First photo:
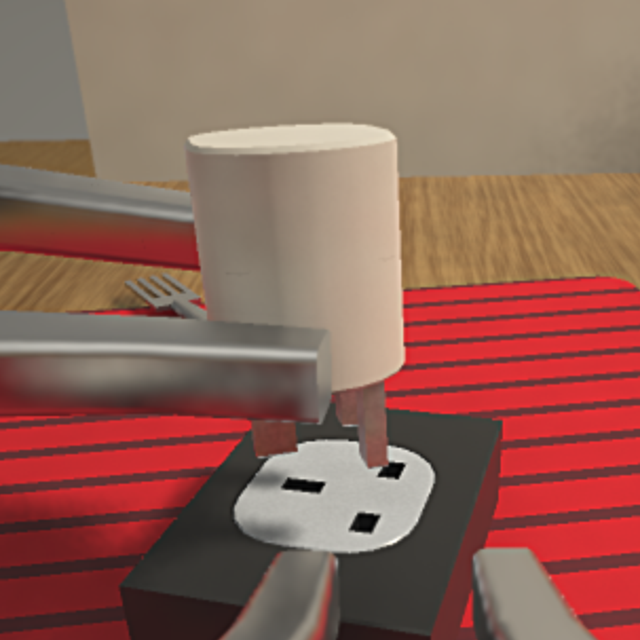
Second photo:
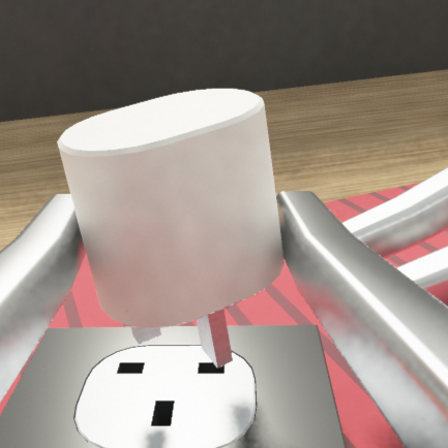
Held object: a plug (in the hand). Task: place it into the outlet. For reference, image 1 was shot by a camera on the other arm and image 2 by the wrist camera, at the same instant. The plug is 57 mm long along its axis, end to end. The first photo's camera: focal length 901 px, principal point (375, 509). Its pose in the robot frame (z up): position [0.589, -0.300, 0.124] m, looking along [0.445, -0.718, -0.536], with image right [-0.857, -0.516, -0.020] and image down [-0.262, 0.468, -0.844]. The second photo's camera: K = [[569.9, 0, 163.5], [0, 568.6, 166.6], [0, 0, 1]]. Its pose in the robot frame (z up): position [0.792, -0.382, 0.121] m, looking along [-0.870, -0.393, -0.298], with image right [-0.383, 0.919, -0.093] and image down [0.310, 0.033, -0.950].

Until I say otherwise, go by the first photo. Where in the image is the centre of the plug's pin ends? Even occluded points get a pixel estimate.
(313, 447)
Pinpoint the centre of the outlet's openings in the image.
(336, 489)
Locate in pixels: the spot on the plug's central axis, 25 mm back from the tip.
(302, 322)
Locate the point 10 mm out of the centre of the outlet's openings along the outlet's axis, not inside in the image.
(334, 448)
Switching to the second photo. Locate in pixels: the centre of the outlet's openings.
(166, 391)
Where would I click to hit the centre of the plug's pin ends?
(203, 339)
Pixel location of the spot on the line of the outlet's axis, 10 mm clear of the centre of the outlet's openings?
(162, 358)
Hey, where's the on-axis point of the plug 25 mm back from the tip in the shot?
(185, 249)
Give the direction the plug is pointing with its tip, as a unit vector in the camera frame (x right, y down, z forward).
[0.18, 0.92, 0.33]
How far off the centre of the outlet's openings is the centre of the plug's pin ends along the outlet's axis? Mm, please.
16 mm
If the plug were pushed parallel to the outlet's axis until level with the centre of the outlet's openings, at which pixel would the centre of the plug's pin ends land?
(207, 393)
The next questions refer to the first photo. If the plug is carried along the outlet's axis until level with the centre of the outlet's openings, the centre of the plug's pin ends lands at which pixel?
(318, 515)
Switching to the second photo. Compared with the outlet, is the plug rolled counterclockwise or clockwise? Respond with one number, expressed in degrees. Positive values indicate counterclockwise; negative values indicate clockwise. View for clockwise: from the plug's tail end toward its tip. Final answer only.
29
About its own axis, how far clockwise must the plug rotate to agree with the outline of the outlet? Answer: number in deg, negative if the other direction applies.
29
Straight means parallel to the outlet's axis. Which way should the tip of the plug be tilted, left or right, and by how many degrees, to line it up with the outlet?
Left, 5 degrees
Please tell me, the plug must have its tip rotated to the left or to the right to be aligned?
To the left.
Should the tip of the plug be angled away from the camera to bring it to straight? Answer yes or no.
no
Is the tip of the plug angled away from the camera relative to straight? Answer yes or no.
yes
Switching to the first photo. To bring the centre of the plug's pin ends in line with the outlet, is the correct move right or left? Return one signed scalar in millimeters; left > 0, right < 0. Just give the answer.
-4
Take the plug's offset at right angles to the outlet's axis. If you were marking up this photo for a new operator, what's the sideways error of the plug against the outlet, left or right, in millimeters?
Left, 4 mm
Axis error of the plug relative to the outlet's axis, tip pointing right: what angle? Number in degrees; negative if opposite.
1
